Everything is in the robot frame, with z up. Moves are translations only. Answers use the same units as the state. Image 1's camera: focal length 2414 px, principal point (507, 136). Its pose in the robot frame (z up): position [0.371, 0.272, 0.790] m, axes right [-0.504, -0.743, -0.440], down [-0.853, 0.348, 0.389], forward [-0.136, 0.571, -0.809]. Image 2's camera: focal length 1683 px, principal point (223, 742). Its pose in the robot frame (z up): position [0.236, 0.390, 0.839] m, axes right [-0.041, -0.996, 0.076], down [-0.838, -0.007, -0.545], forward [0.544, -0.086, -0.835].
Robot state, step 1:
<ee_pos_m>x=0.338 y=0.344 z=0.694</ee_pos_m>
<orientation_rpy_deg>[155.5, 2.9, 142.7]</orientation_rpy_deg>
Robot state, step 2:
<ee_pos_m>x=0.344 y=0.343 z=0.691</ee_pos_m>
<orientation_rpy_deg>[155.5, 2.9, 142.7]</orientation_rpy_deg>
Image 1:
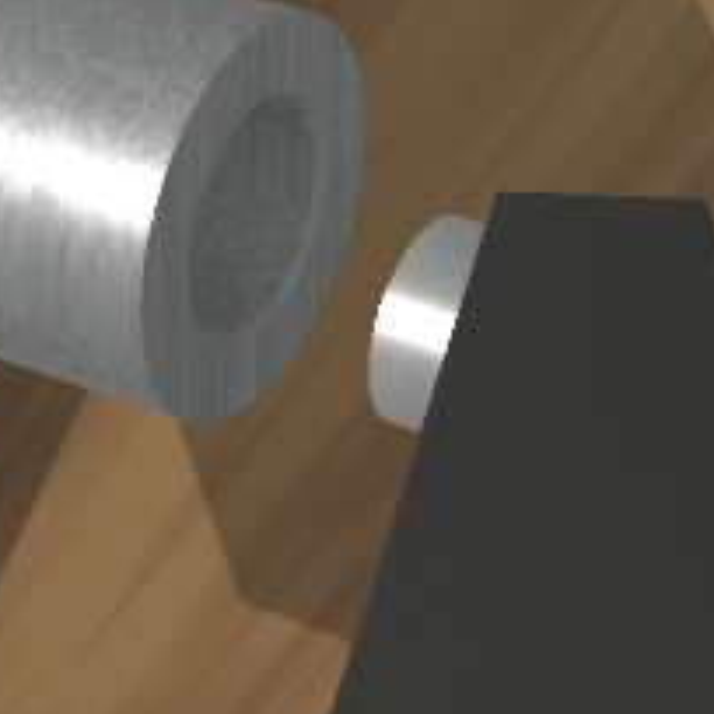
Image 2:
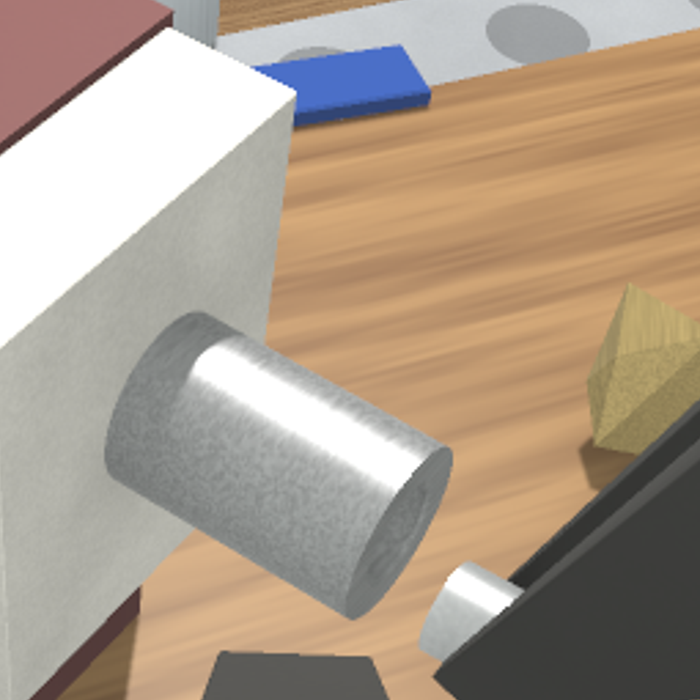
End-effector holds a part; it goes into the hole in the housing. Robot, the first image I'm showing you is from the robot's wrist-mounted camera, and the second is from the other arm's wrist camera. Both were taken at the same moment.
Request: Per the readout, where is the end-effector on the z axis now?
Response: 0.691
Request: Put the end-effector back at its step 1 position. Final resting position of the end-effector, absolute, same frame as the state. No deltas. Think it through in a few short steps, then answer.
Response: Now at x=0.344 y=0.343 z=0.691
Move by x=-0.006 y=0.001 z=0.003
x: 0.344 - 0.006 = 0.338
y: 0.343 + 0.001 = 0.344
z: 0.691 + 0.003 = 0.694
Answer: x=0.338 y=0.344 z=0.694
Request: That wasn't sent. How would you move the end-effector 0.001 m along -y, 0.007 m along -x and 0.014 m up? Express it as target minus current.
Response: x=-0.007 y=-0.001 z=0.014
